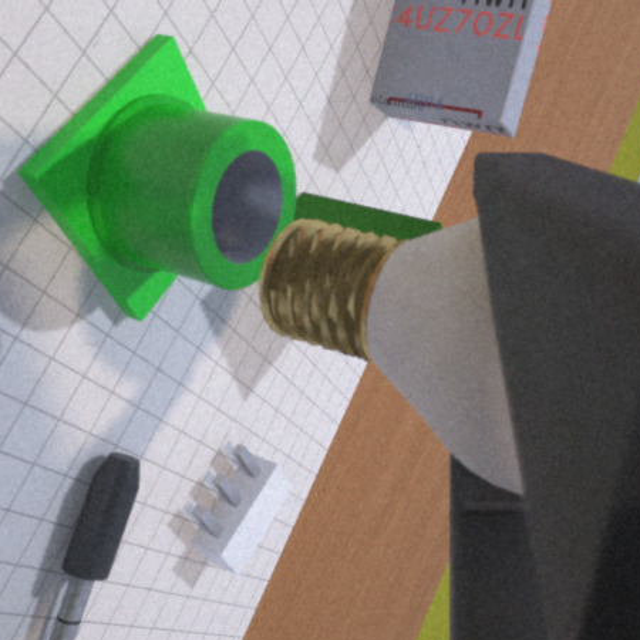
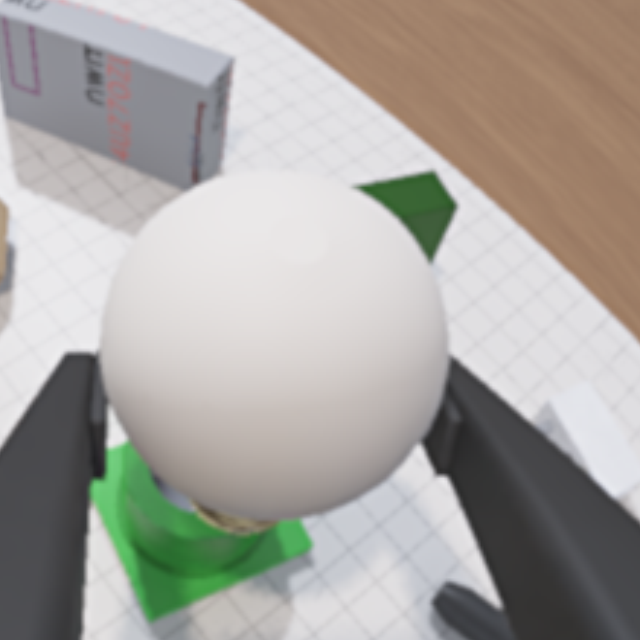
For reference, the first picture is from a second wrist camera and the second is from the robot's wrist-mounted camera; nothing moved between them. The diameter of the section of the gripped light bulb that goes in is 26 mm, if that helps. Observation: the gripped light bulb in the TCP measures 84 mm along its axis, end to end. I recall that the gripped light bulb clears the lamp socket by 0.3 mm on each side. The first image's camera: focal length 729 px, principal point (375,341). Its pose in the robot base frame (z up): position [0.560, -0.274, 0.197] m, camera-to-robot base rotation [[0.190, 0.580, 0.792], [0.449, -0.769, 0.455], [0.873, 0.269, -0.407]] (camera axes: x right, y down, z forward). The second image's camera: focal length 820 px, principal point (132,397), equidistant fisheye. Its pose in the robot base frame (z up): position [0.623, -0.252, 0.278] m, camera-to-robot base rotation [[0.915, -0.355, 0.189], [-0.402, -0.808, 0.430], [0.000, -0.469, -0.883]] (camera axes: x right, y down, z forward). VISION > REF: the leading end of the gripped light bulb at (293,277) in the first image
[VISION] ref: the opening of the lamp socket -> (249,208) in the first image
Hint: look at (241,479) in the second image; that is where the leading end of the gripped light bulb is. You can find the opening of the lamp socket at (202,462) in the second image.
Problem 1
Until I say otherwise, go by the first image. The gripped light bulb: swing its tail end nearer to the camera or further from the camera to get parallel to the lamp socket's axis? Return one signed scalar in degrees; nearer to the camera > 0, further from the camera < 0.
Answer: -2

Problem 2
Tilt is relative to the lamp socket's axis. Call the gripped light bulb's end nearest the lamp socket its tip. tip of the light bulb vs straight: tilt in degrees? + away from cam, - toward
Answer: +2°

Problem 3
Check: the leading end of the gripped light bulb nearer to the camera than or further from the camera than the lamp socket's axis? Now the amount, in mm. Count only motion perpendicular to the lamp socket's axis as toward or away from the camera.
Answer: Nearer, 8.4 mm

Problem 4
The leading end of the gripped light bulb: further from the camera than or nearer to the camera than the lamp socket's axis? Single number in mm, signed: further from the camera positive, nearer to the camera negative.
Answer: -8.4

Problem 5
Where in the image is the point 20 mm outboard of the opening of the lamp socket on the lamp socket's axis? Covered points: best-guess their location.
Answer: (321,225)

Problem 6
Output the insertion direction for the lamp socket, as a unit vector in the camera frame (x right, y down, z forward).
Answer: [-0.87, -0.27, 0.41]

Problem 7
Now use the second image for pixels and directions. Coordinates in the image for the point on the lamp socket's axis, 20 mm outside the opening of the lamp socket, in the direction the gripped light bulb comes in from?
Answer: (209,426)

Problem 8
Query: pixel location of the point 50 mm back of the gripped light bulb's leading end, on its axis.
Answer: (268,369)

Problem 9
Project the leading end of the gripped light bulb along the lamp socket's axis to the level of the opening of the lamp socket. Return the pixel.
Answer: (230,513)

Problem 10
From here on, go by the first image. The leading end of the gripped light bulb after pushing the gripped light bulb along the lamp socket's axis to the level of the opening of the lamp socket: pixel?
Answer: (215,254)
